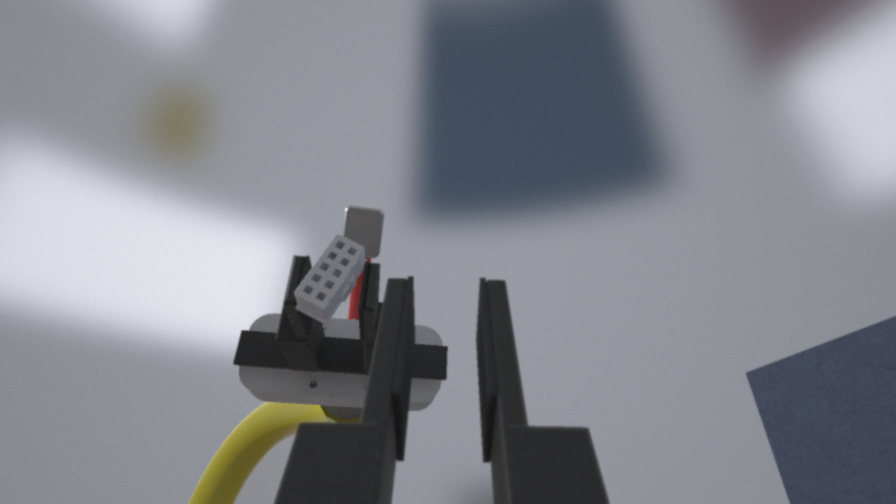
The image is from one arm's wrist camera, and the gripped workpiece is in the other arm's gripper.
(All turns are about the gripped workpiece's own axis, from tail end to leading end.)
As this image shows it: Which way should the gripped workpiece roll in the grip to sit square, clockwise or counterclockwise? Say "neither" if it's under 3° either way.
Counterclockwise
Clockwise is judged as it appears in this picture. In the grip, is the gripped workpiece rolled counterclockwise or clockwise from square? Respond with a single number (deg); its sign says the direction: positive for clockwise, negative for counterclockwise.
24
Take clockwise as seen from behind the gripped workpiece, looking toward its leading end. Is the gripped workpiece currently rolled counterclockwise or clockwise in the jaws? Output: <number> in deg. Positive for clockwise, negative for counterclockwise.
-24
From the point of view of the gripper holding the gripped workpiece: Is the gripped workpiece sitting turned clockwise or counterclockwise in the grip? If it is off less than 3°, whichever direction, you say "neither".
Counterclockwise
